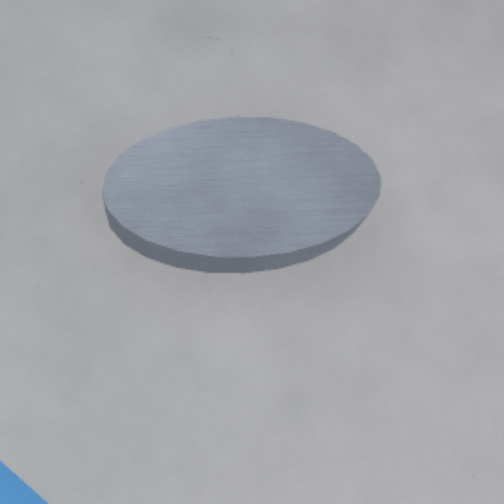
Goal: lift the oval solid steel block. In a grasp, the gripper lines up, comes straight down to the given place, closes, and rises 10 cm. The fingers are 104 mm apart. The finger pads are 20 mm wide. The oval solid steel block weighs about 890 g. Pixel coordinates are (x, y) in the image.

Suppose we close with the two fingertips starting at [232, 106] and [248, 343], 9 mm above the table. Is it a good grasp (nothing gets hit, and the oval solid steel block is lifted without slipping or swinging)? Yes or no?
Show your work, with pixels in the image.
Way in: clear.
The fingers overlap it by 13 mm from their tips.
Width at the pads: 60 mm
Once gripped, the pads press on it head-on.
Weight: about 890 g
Center of mass: [239, 194], 0 mm horizontally from the middle of where it's gripped
The pads can hold that.
Answer: Yes
